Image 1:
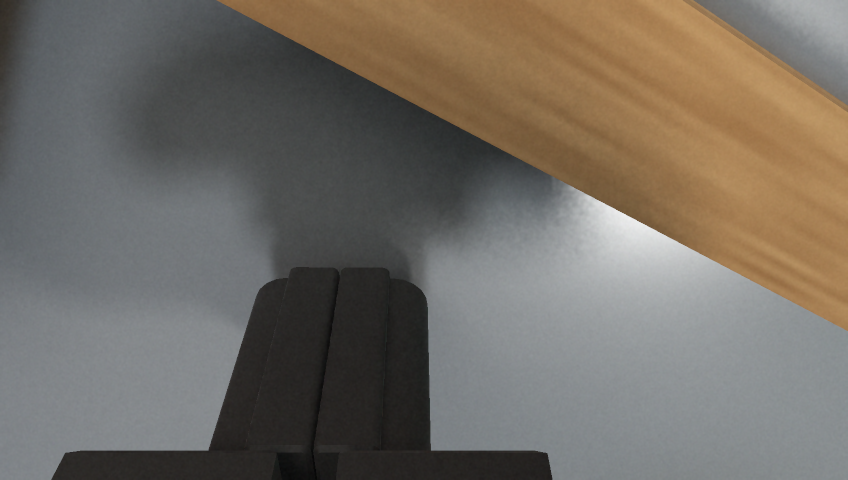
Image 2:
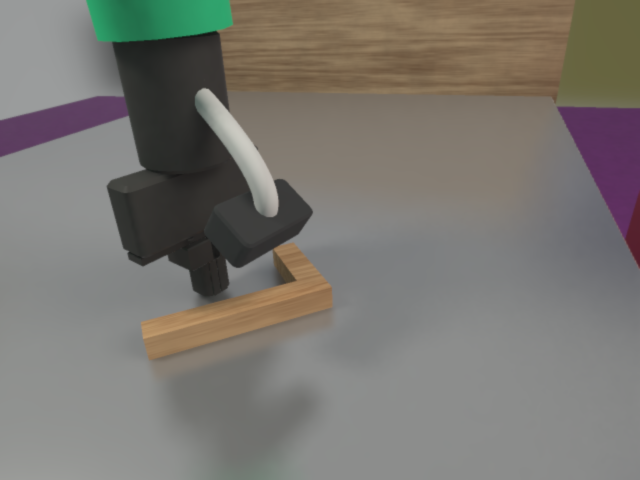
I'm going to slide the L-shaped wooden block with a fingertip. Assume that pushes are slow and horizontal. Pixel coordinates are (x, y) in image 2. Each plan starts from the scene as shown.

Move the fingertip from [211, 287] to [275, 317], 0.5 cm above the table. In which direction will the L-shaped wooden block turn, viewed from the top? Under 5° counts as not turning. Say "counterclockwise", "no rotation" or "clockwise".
counterclockwise

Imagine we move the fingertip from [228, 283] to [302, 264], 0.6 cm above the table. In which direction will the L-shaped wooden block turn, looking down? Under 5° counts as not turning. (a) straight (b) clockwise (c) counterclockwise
b

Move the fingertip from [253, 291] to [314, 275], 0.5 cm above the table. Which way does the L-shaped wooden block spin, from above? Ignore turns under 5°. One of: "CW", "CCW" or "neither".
CW

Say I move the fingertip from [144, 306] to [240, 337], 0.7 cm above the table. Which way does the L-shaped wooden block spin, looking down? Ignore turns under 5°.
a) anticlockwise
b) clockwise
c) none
a

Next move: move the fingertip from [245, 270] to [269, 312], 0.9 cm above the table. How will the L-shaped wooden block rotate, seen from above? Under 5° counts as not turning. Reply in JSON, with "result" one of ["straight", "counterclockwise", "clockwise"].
{"result": "straight"}

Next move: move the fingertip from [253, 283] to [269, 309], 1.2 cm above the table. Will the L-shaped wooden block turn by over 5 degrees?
No.
